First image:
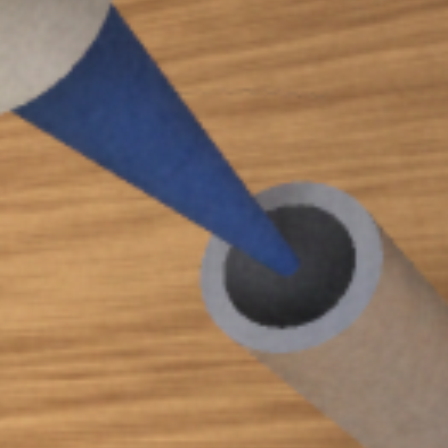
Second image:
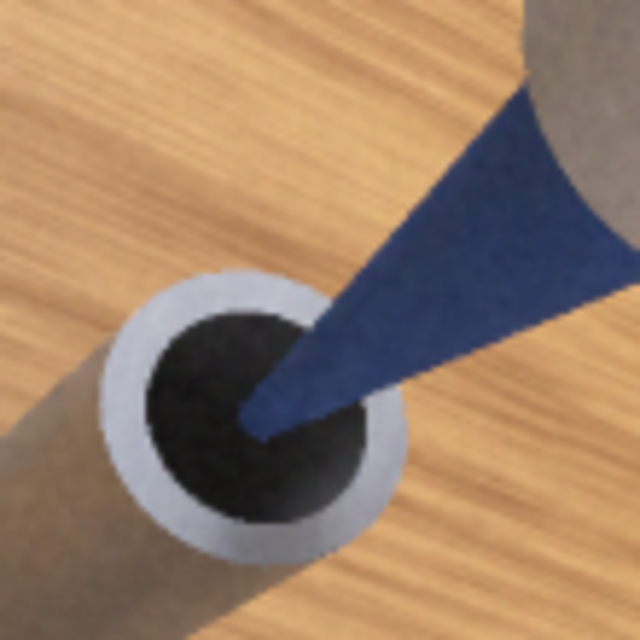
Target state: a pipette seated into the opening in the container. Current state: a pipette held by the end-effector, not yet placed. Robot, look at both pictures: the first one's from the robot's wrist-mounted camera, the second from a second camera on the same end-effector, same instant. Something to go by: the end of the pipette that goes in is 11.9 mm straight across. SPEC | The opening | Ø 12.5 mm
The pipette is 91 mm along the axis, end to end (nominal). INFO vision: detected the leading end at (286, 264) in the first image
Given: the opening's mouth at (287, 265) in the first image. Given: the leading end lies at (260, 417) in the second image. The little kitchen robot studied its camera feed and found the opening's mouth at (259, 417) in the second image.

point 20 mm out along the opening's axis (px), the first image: (200, 180)
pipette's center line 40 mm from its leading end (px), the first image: (82, 77)
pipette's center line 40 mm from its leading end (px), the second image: (588, 182)
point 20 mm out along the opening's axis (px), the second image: (398, 314)
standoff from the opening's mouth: 0.000 m
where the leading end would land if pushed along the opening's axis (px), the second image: (259, 418)
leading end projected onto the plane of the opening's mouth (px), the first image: (287, 264)
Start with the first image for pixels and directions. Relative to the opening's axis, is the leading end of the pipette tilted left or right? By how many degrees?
right, 0.7°
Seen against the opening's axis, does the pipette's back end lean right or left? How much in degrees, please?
left, 0.7°
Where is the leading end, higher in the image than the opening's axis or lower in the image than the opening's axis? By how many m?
0.000 m
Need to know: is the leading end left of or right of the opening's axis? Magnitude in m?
0.000 m
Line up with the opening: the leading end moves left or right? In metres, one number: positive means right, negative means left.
0.000
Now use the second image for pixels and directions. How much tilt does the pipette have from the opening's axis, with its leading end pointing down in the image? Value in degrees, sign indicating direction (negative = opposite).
+0.4
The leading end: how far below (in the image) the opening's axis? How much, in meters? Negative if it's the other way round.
0.000
